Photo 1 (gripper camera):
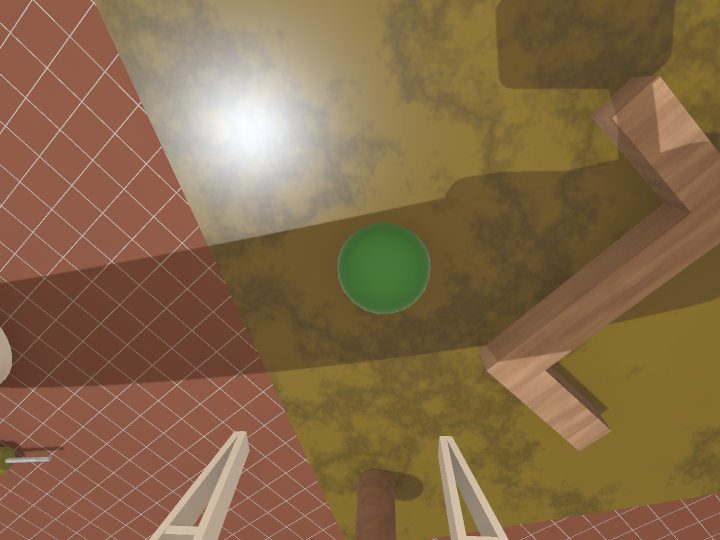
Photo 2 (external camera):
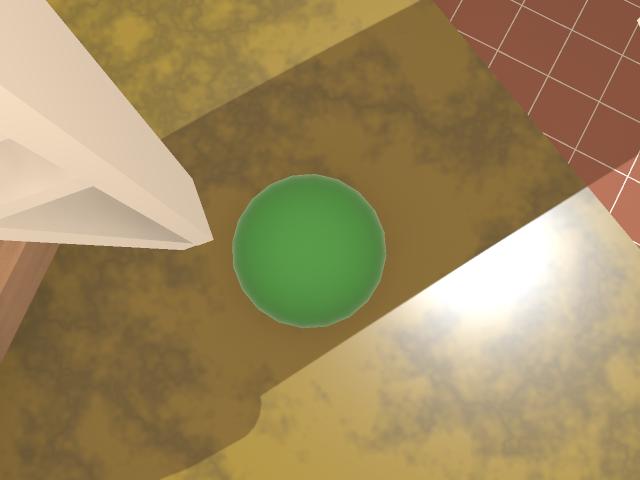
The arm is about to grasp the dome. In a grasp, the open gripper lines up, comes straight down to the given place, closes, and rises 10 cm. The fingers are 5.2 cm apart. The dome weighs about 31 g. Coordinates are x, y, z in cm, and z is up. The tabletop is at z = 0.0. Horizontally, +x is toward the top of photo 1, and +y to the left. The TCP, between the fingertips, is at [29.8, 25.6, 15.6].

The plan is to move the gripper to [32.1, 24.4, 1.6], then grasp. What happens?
The fingers miss it, and close on air.
